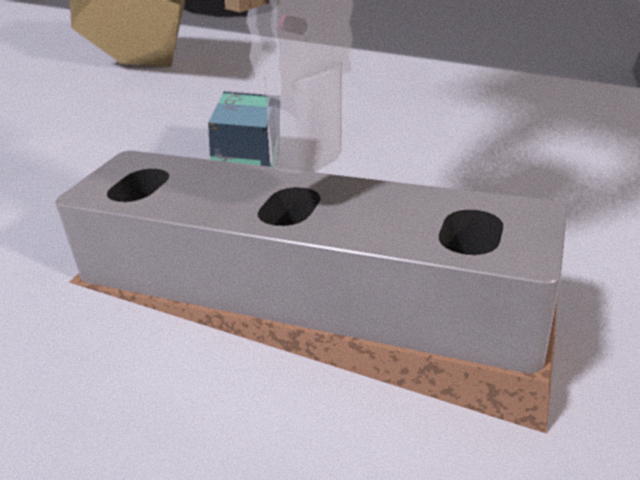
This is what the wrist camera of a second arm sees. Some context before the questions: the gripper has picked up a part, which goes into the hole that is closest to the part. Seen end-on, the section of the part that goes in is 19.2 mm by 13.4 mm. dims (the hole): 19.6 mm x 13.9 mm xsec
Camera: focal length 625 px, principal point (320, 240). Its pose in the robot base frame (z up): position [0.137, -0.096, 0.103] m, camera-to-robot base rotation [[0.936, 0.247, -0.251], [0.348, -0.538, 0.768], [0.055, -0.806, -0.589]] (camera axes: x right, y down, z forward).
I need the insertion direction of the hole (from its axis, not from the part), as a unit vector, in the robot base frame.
[0.12, 0.00, -0.99]
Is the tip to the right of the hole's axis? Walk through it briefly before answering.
Tip at (306, 158), hole at (289, 205)
Gap along the axis ≈ 12.5 mm
Pushed straight in, it lands at (310, 202)
Its miss has a component of 20.6 px right
Scale that way ≈ 3.9 px/mm
Offset = 20.6 / 3.9 = 5.3 mm
=> Yes
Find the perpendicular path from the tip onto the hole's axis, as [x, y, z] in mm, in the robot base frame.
[-4.4, -2.9, -0.6]
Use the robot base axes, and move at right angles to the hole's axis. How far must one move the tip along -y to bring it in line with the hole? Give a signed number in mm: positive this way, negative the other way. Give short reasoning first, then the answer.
Move right ≈ -5.3 mm, along [0.90, 0.42, 0.11]
Move to the far side ≈ -0.8 mm, along [-0.41, 0.91, -0.05]
y: -5.3 × 0.42 + -0.8 × 0.91 = -3.0 mm
=> 3.0
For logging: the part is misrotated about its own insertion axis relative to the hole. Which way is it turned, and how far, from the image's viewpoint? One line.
clockwise 21 degrees
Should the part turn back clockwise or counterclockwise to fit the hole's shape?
counterclockwise
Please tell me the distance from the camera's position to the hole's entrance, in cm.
16.0 cm
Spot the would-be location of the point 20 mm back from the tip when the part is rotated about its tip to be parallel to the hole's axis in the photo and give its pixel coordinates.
(300, 79)
